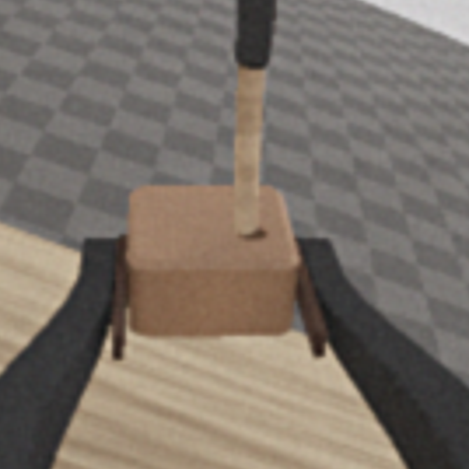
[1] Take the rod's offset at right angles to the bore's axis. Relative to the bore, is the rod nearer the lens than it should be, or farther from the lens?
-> Nearer

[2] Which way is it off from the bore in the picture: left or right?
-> Left
